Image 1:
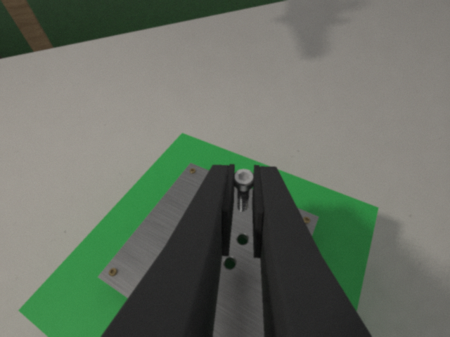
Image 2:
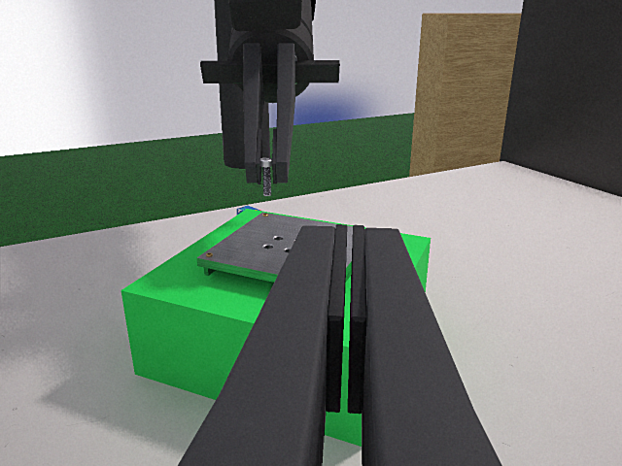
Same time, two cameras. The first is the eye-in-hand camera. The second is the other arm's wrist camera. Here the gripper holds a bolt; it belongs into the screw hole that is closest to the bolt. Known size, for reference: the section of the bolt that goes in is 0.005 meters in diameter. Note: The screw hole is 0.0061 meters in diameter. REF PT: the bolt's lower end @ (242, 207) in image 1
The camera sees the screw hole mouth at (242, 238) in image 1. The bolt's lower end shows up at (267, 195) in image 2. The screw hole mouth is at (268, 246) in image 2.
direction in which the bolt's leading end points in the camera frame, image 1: [0.04, 0.62, 0.78]
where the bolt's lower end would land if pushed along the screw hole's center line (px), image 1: (241, 239)
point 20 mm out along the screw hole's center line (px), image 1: (243, 221)
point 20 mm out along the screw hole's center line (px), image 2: (267, 217)
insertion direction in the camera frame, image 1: [0.04, 0.62, 0.78]

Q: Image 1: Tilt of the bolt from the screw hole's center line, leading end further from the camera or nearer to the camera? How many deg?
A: 0°
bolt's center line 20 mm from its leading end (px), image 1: (243, 180)
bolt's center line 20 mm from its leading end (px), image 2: (266, 163)
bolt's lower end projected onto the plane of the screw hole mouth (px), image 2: (269, 246)
